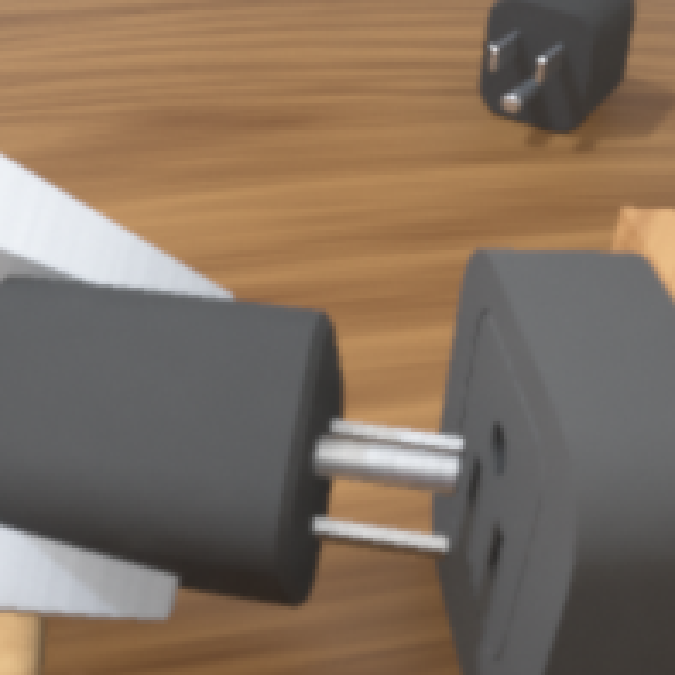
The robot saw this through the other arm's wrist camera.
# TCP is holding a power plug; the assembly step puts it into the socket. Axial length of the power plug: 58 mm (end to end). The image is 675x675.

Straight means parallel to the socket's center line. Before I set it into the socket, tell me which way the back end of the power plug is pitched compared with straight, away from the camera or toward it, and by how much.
Away from the camera by 13.4°

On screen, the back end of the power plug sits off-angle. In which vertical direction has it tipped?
Up

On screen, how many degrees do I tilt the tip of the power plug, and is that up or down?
10.3°, up

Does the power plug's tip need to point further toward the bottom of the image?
No
